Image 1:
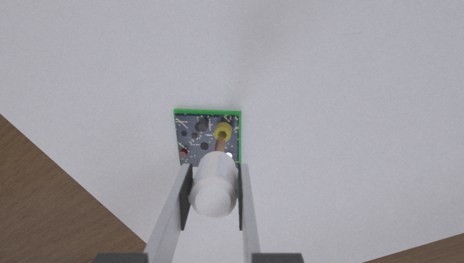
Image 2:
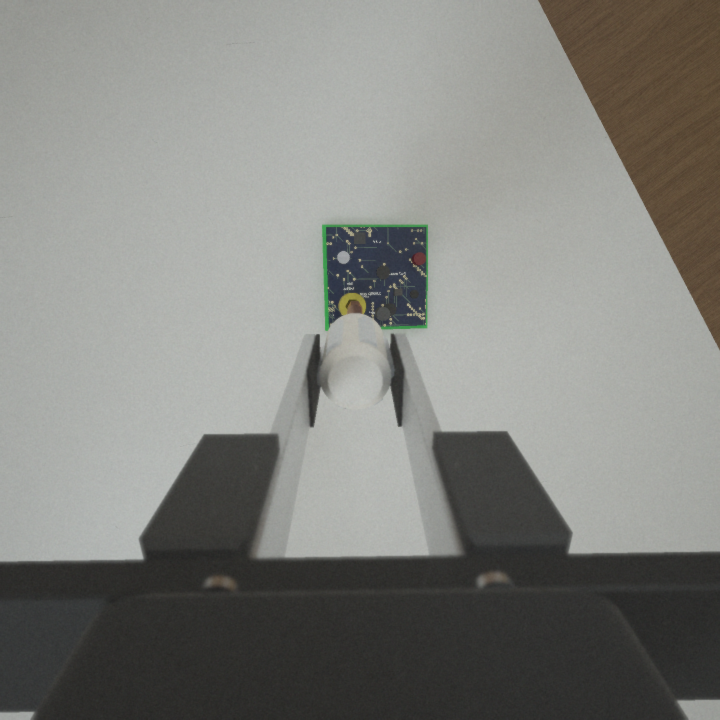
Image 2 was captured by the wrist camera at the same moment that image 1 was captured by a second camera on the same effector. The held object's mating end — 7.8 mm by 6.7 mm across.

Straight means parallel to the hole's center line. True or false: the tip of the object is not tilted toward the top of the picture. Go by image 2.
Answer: False
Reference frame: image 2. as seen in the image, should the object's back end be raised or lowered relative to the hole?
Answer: it should be raised.
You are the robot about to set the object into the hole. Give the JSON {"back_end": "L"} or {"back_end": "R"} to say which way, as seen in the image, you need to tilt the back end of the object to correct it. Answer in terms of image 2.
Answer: {"back_end": "R"}
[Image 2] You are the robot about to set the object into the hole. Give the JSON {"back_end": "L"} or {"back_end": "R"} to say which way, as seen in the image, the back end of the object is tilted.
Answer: {"back_end": "L"}
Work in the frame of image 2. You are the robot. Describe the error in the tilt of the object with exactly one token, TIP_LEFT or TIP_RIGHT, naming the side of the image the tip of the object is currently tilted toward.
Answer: TIP_RIGHT
